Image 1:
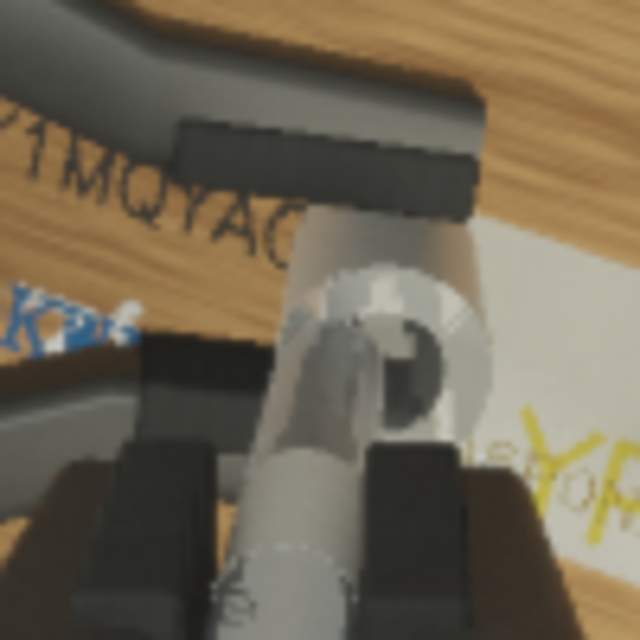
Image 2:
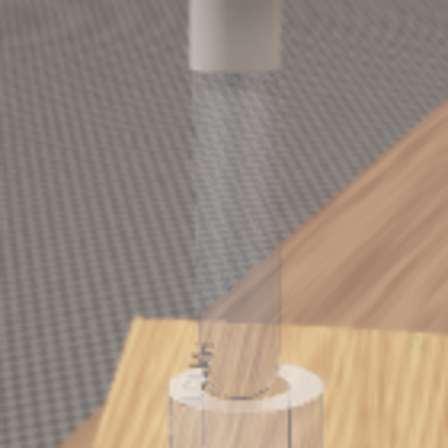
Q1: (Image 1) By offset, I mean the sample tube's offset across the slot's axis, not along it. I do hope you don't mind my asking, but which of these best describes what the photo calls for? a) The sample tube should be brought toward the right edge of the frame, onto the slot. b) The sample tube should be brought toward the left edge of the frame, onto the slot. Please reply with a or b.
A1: a
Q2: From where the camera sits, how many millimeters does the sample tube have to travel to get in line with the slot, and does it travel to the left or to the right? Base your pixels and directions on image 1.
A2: 4 mm, to the right
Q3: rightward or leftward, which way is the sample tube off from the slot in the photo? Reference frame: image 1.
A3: leftward
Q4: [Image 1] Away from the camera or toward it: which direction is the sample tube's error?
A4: Toward the camera.
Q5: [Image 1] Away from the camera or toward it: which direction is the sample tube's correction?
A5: Away from the camera.
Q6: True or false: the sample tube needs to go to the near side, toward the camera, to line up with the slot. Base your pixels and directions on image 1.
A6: False
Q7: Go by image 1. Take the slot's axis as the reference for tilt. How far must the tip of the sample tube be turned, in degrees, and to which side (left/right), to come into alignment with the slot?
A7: 2 degrees, left
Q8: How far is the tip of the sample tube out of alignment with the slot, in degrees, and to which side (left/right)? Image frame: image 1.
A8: 2 degrees, right
